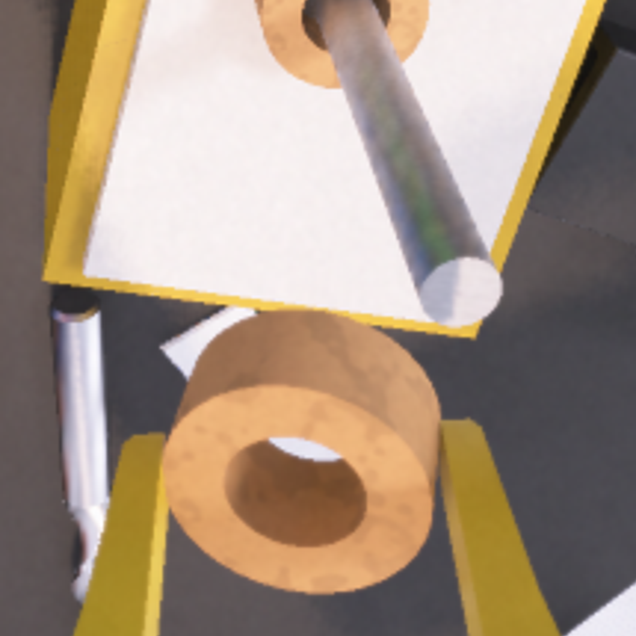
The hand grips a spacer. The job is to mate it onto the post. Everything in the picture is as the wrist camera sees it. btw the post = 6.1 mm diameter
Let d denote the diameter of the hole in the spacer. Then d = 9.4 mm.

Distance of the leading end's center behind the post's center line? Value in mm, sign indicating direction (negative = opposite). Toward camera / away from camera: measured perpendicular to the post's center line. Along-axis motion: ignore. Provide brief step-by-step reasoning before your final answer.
Leading end at [313, 408], post at [461, 292]
Gap along the axis ≈ 5.0 mm
Pushed straight on, it lands at [302, 360]
Its miss has a component of 17.3 px away from the viewer
Scale that way ≈ 10.86 px/mm
Offset = 17.3 / 10.86 = 1.6 mm
Answer: 1.6
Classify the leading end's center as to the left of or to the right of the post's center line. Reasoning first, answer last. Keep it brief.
Leading end at [313, 408], post at [461, 292]
Gap along the axis ≈ 5.0 mm
Pushed straight on, it lands at [302, 360]
Its miss has a component of 171.3 px to the left
Scale that way ≈ 13.78 px/mm
Offset = 171.3 / 13.78 = 12.4 mm
Answer: left
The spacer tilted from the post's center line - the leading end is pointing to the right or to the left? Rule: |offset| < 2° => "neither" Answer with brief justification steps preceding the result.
Leading end at [313, 408]
10 mm back along its center line: [288, 520]
If it were straight, that would be at [338, 519]
The difference has a component of 47.7 px to the left
At about 15.91 px/mm, that's 47.7 / 15.91 = 3.0 mm
Its rear end leans asin(3.0 / 10) = 17° that way, so its leading end points to the right
Answer: right
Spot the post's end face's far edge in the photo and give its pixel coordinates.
[469, 324]
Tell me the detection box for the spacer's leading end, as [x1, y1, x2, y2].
[190, 305, 440, 503]
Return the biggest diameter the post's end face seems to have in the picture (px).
84
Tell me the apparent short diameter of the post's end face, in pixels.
66
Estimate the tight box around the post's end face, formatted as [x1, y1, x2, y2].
[420, 257, 501, 326]
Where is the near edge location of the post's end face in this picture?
[452, 260]
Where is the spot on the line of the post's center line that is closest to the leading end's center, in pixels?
[479, 337]
